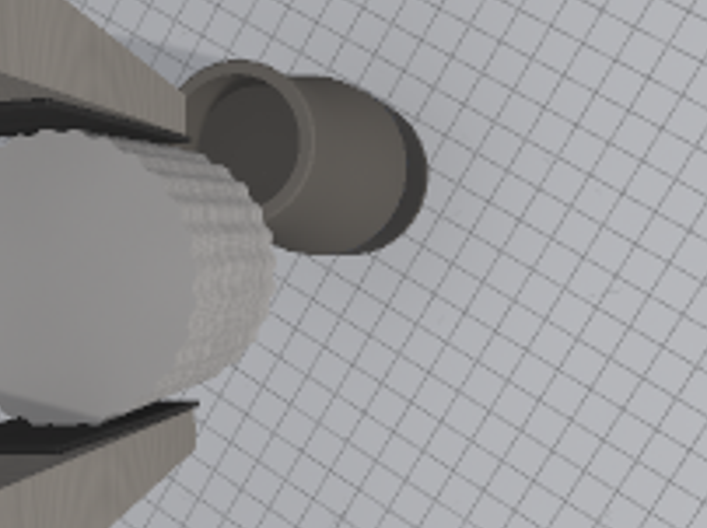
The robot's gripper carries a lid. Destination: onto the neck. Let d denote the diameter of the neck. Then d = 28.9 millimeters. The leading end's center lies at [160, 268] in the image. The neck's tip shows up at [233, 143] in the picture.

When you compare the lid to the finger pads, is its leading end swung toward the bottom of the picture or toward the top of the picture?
up
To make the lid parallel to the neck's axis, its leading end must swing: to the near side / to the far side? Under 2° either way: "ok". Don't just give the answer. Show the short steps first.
If it were straight, the lid would be seen about 25° from end-on
It's seen about 24° from end-on
Its rear end leans 25 - 24 = 1° to the near side, so its leading end points to the far side
So: ok
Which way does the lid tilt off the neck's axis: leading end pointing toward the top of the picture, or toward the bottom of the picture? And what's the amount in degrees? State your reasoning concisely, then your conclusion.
Leading end at [160, 268]
20 mm back along its center line: [95, 275]
If it were straight, that would be at [91, 270]
The difference has a component of 4.5 px toward the bottom of the picture
At about 8.03 px/mm, that's 4.5 / 8.03 = 0.6 mm
Its rear end leans asin(0.6 / 20) = 2° that way, so its leading end points toward the top of the picture
So: up, 2°
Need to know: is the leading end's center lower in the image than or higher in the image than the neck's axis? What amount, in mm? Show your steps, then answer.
Leading end at [160, 268], neck at [233, 143]
Gap along the axis ≈ 31.1 mm
Pushed straight on, it lands at [238, 266]
Its miss has a component of 121.9 px toward the bottom of the picture
Scale that way ≈ 5.85 px/mm
Offset = 121.9 / 5.85 = 20.8 mm
So: lower, 20.8 mm
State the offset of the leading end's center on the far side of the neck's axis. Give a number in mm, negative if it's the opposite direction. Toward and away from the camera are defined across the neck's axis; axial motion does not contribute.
-3.7
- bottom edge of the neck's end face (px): [223, 223]
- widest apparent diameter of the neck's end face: 162 px
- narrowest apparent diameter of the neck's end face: 150 px
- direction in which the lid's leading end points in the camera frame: [0.24, -0.03, 0.97]
